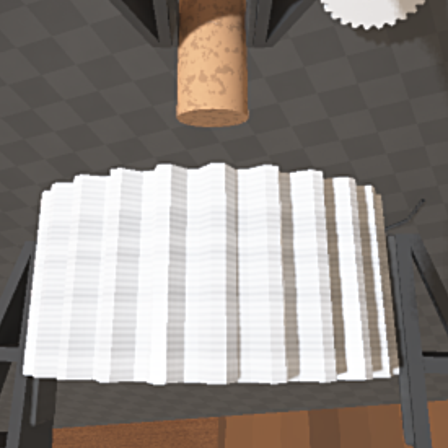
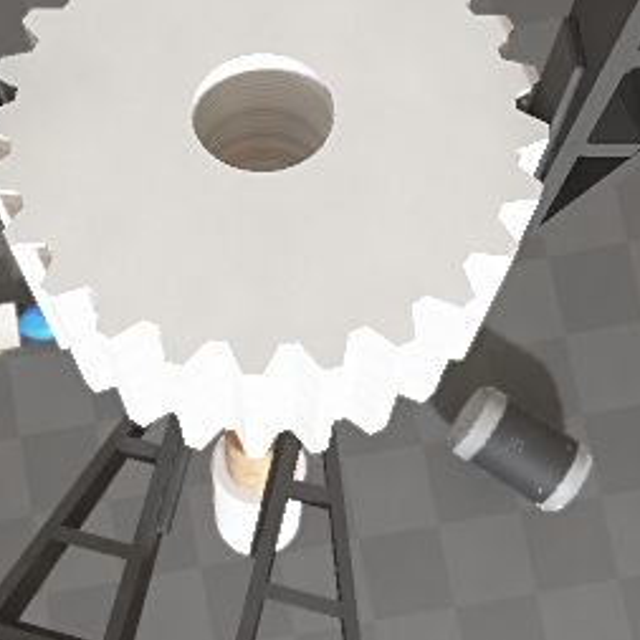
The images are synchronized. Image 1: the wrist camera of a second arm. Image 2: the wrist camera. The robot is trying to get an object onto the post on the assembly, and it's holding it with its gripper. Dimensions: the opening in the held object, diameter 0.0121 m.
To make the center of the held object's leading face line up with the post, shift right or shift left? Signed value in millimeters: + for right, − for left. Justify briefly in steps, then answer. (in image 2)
Leading end at (263, 234), post at (261, 292)
Gap along the axis ≈ 12.9 mm
Pushed straight on, it lands at (262, 293)
Its miss has a component of 0.8 px right
Scale that way ≈ 8.64 px/mm
Offset = 0.8 / 8.64 = 0.1 mm
Final answer: -0.1
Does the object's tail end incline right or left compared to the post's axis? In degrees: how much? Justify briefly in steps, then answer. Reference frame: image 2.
Leading end at (263, 234)
20 mm back along its center line: (262, 121)
If it were straight, that would be at (266, 110)
The difference has a component of 3.1 px left
At about 11.64 px/mm, that's 3.1 / 11.64 = 0.3 mm
Its tail end leans asin(0.3 / 20) = 1° that way, so its leading end points right
Final answer: 1° left
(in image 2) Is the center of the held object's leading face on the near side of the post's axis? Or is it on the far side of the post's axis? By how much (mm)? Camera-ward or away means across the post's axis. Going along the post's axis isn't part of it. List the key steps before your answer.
Image 2: leading end at (263, 234), post at (261, 292)
Image 1: leading end at (211, 204), post at (212, 118)
Let g be the gap along the axis, d the offset away from image 2's camera, and s the offset to the right in image 2
s ≈ 0.1 mm
In image 2 it looks 6.1 mm out along the axis: 0.48 g + 0.88 d = 6.1
In image 1 it looks 12.4 mm out along the axis: 0.97 g + 0.25 d + 0.06 s = 12.4
Solving: g = 12.8 mm, d = 0.0 mm
Final answer: 0.0 mm
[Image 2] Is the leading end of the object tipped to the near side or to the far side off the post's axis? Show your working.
If it were straight, the object would be seen about 32° from end-on
It's seen about 29° from end-on
Its tail end leans 32 - 29 = 3° to the near side, so its leading end points to the far side
Final answer: far side
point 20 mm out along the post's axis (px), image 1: (212, 256)
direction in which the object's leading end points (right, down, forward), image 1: [0.00, -0.92, 0.39]
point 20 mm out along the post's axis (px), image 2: (263, 194)
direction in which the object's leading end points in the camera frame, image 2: [0.03, 0.44, 0.90]
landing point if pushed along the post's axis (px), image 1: (211, 118)
